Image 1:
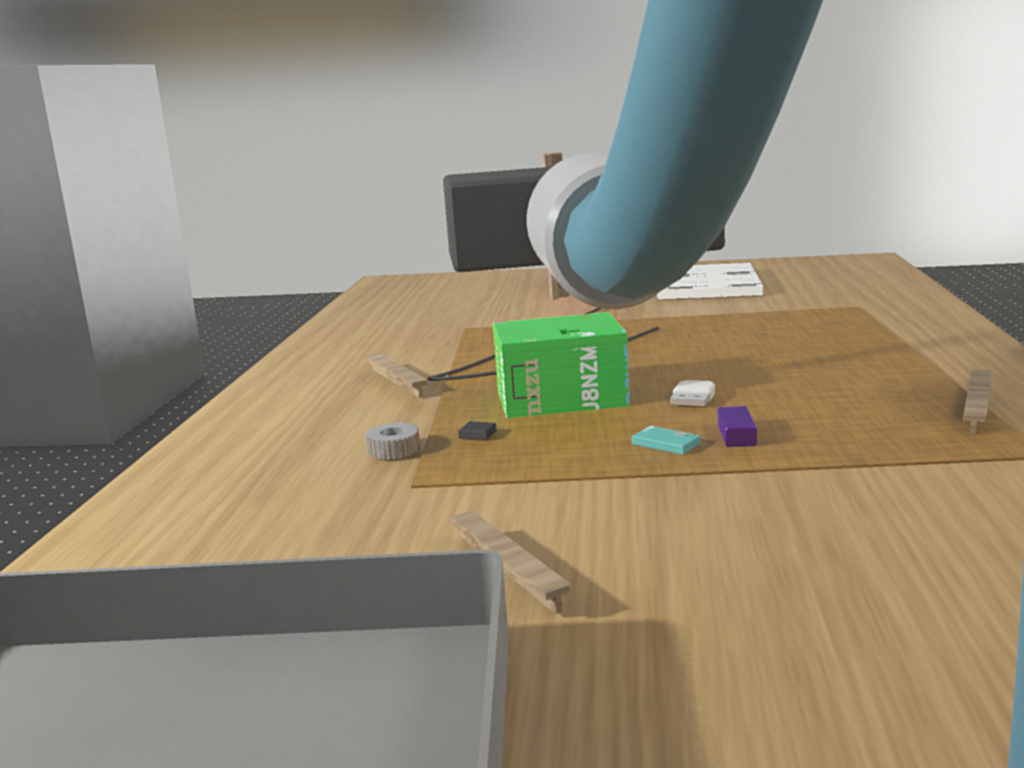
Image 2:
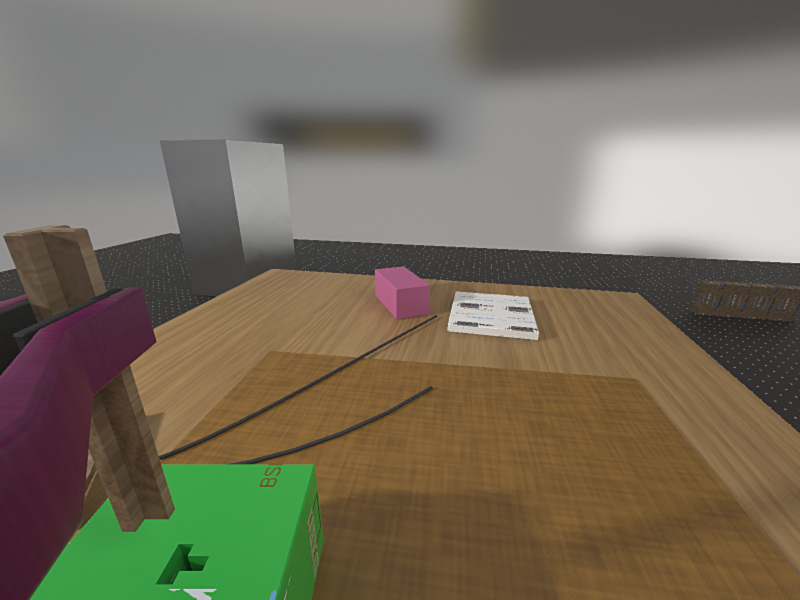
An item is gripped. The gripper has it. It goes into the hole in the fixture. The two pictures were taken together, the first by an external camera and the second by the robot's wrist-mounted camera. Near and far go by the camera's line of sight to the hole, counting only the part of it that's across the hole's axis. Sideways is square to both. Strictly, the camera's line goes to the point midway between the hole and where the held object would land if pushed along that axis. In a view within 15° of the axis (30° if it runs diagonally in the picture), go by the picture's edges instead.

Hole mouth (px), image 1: x=570, y=331
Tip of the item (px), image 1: x=560, y=297
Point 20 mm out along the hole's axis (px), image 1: x=568, y=299
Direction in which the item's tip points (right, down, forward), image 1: [0.07, 0.95, 0.30]
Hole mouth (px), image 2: x=186, y=563
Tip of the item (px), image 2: x=154, y=515
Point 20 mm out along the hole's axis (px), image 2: x=172, y=519
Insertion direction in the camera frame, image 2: [0.00, 0.93, 0.36]
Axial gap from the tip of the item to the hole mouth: 21.8 mm
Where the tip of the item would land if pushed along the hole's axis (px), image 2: x=170, y=563
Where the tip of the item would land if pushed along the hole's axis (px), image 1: x=562, y=331

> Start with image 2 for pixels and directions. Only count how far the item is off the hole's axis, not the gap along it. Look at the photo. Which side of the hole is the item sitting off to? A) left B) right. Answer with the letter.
A

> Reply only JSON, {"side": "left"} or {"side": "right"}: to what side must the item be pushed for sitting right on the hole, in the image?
{"side": "right"}

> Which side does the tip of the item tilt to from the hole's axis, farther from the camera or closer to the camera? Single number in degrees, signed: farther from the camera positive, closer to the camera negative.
0

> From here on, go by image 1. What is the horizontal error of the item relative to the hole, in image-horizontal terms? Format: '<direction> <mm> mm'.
left 5.1 mm
